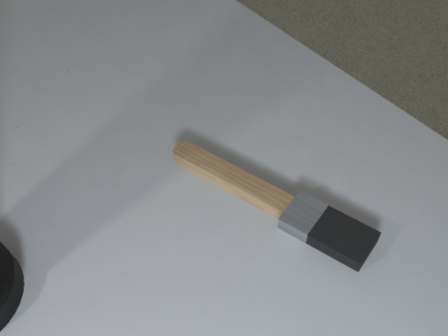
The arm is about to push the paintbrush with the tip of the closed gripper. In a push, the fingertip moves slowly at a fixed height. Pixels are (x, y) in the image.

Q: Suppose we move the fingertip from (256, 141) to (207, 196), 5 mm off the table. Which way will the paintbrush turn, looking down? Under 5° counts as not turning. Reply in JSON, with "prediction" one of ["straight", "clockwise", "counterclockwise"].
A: {"prediction": "counterclockwise"}
